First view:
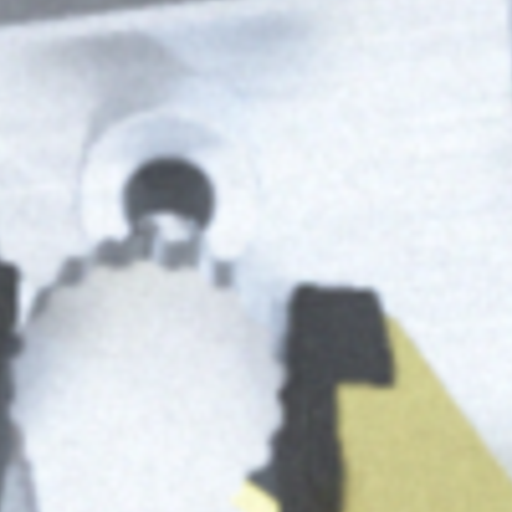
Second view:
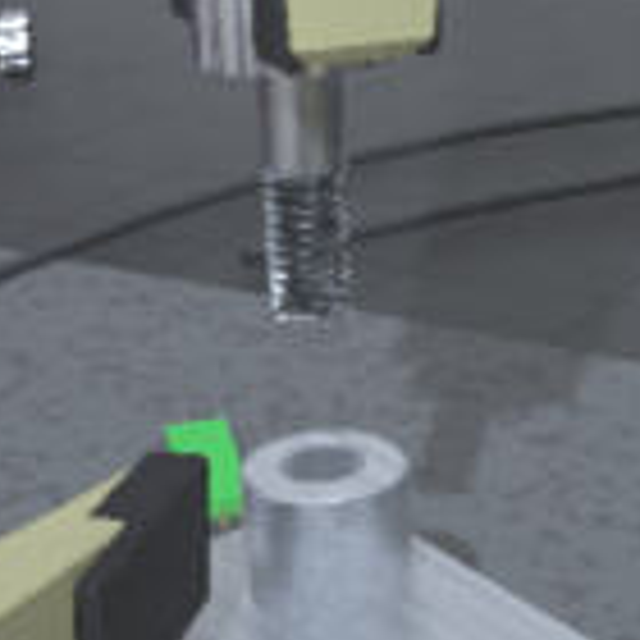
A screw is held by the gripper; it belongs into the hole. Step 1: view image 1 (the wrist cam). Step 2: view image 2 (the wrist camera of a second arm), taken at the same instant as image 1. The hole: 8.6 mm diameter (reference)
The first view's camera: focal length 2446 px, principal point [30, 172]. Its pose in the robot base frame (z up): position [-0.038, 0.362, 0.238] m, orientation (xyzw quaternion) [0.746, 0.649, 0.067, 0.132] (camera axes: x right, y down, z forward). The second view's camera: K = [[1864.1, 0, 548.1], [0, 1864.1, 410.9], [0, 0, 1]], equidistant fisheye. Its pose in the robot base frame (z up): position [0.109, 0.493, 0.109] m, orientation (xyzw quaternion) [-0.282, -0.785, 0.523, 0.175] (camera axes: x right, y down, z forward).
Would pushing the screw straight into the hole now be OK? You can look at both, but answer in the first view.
Yes. It's lined up and straight, so push it straight in.
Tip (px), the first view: [165, 259]
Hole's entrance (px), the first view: [168, 202]
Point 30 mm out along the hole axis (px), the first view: [161, 319]
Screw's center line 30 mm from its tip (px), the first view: [147, 385]
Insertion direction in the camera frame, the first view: [0.07, -0.28, 0.96]
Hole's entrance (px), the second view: [322, 463]
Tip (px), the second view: [311, 310]
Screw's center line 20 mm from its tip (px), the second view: [301, 102]
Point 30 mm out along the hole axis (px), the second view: [301, 165]
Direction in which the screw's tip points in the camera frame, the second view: [0.01, 0.93, 0.36]
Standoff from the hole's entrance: 15.9 mm
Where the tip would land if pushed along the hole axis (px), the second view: [323, 463]
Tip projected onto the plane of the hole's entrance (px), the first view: [168, 201]
